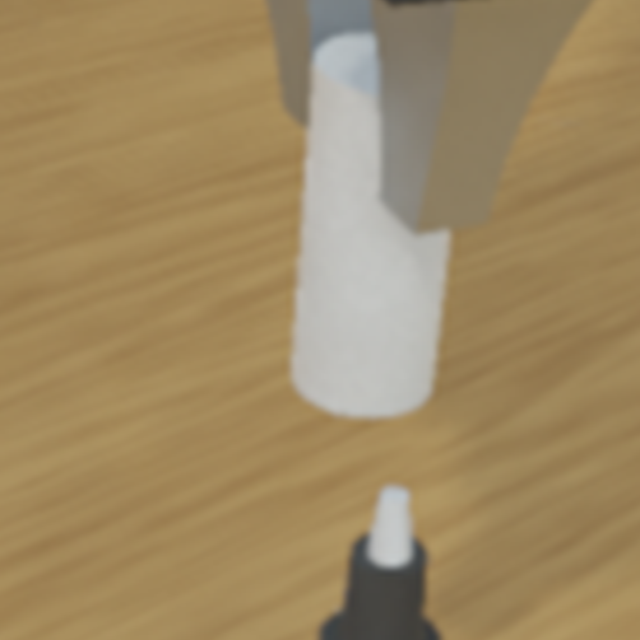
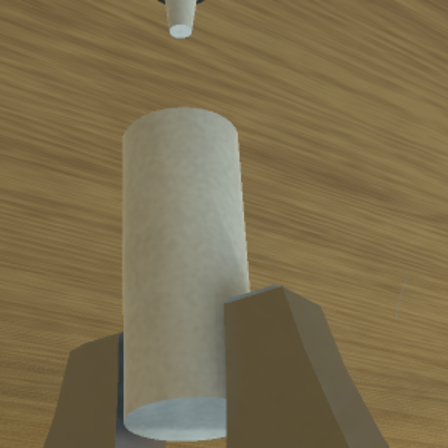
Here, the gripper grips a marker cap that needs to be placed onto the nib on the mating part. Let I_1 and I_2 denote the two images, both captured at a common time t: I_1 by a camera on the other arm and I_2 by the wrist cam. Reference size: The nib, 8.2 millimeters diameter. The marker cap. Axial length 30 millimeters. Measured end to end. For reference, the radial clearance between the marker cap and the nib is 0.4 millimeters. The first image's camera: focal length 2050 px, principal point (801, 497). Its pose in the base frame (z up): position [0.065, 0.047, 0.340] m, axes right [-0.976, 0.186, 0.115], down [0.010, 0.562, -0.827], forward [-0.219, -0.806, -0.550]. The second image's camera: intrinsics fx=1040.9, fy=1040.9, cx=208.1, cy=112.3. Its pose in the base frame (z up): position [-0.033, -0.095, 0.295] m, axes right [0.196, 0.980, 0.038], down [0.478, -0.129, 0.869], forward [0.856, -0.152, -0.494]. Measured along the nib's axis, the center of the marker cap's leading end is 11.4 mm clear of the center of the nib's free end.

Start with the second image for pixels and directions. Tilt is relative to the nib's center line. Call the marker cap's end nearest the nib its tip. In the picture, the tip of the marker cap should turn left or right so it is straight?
right
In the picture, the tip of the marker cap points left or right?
left
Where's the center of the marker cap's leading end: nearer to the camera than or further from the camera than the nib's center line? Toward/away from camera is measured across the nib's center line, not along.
Further
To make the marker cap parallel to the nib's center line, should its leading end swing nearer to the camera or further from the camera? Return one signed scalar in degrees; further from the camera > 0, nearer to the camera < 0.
-1
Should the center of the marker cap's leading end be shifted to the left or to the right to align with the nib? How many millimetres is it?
0 mm
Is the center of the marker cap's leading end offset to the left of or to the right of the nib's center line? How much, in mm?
0 mm
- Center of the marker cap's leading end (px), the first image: (362, 381)
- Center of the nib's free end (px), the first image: (394, 495)
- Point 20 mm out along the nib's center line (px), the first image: (413, 304)
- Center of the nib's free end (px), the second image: (180, 31)
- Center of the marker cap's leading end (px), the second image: (180, 138)
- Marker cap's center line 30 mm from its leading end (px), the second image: (191, 414)
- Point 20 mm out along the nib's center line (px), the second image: (180, 189)
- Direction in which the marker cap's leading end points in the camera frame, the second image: [-0.05, -0.82, 0.56]
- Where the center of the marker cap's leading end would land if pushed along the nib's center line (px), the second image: (180, 52)
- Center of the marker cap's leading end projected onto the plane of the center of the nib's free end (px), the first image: (353, 487)
